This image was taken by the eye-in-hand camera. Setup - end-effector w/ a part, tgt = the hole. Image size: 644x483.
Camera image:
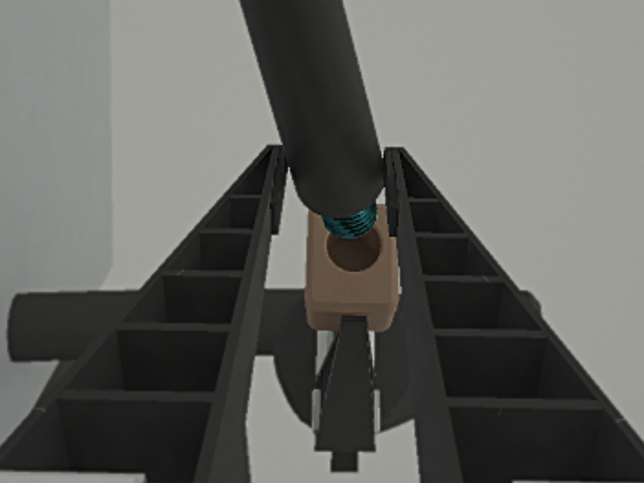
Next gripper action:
Tilt the part's back end 9.5° right and 7.1° toward the camera, pivoting on its tip. Shift the part 1.8 mm right and 1.1 mm toward the camera. Then push it straight in.

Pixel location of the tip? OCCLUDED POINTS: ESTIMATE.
[350, 214]

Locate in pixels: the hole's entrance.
[353, 244]

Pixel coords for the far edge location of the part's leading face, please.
[352, 192]

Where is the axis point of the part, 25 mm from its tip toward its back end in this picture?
[337, 168]

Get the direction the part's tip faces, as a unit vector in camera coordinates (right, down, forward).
[0.14, 0.55, 0.83]

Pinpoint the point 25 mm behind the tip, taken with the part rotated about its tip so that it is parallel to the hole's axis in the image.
[352, 180]

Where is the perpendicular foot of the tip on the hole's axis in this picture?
[356, 218]

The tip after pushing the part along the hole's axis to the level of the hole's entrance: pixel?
[348, 240]
